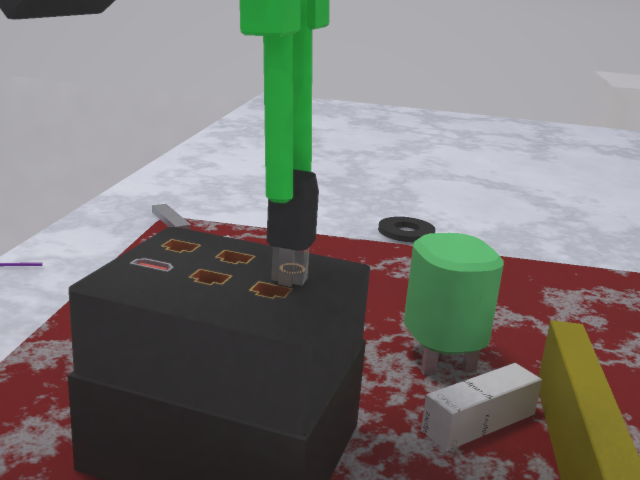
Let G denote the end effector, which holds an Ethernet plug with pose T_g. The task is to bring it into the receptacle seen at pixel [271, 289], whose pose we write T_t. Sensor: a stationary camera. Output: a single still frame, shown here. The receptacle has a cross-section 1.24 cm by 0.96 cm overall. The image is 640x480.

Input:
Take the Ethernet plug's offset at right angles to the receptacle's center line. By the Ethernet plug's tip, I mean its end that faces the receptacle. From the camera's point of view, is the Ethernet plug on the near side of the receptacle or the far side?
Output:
The far side.
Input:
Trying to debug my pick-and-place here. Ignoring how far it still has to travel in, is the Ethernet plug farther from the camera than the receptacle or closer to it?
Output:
Farther
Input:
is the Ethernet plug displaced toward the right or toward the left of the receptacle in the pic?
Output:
toward the right
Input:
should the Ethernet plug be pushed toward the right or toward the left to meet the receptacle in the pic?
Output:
toward the left
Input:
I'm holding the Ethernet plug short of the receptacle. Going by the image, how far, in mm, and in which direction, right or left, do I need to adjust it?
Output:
6 mm, left
